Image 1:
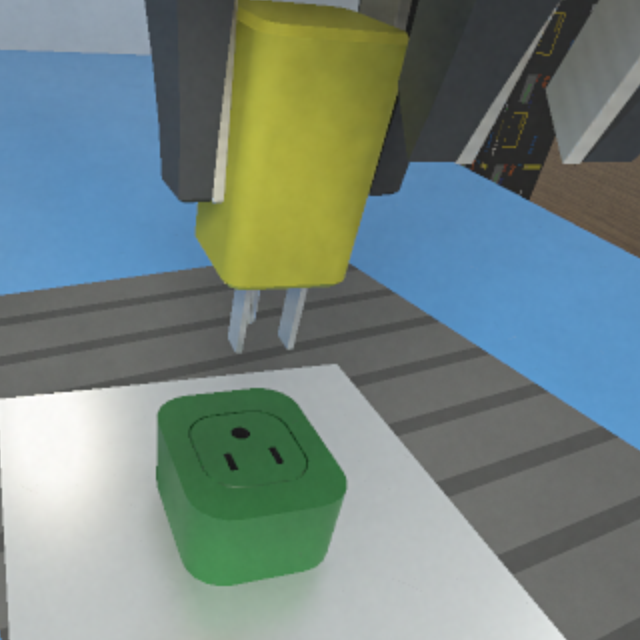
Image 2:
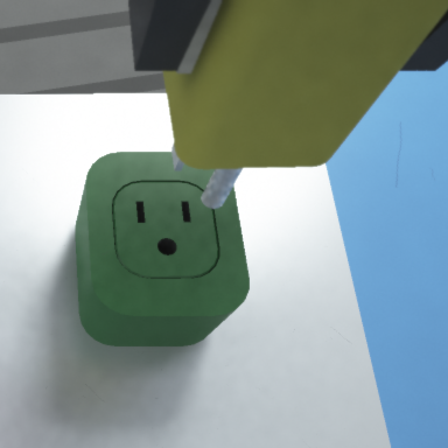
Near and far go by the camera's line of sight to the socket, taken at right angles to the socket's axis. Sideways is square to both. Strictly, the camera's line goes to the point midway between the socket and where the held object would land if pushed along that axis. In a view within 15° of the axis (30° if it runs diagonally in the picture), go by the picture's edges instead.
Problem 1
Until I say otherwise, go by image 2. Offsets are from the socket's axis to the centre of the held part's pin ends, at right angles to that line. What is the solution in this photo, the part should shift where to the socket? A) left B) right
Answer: A
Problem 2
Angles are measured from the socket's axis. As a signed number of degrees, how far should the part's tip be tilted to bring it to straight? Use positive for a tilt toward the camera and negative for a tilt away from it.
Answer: -2°
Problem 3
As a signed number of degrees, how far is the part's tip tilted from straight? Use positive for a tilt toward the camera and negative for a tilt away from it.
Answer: +2°
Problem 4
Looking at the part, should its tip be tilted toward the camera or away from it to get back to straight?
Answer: away
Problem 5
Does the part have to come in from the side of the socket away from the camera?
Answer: No
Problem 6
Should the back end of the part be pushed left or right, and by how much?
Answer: Right, 3°
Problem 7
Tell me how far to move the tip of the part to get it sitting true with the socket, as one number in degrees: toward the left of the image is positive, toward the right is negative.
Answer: 3°
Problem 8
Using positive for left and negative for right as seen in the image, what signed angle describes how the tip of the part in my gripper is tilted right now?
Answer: -3°
